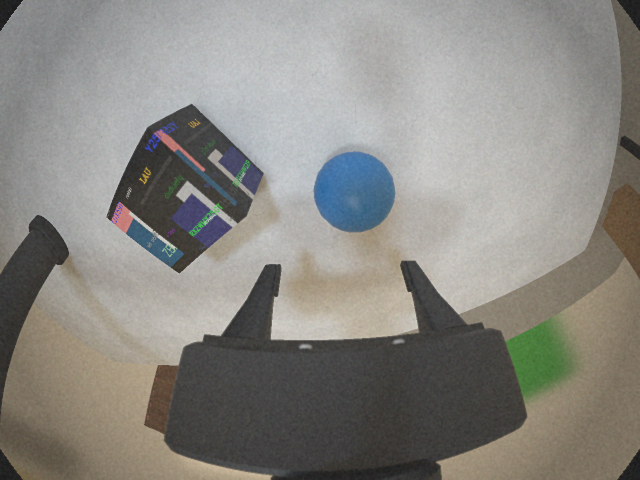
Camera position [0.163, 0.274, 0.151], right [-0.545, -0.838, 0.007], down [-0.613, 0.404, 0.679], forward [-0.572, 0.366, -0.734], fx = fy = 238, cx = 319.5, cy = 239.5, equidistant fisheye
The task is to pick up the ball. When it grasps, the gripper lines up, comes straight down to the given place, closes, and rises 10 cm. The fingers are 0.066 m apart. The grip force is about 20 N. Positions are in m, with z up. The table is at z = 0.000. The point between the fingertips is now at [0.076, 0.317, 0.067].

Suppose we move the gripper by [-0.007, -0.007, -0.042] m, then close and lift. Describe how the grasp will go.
A finger catches its edge, and pushes it aside.
